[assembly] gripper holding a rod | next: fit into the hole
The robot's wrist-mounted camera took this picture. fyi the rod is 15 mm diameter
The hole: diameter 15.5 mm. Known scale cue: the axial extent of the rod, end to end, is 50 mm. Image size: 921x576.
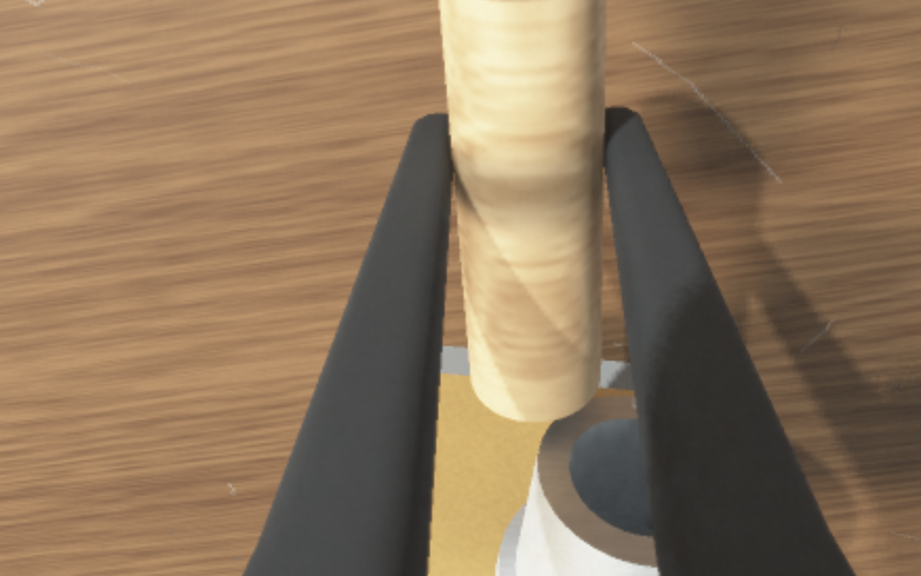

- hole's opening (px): (640, 474)
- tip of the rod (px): (535, 371)
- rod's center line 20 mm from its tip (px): (530, 234)
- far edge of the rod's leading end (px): (549, 326)
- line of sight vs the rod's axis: 44°
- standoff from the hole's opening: 2.4 mm
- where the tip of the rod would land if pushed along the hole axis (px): (532, 386)
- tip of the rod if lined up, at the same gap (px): (644, 459)

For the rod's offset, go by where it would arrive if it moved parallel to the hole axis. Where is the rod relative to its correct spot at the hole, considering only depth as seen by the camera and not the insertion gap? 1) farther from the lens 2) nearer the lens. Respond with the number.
1

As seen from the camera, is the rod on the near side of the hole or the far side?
far

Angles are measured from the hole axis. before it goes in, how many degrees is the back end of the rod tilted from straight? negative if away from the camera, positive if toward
+3°

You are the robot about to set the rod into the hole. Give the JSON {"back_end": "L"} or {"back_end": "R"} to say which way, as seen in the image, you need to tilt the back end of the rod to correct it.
{"back_end": "R"}

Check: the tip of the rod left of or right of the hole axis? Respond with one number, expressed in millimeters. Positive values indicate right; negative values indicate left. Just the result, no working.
-13.9

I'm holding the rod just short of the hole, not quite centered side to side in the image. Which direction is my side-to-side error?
Leftward.
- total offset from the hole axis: 16.1 mm
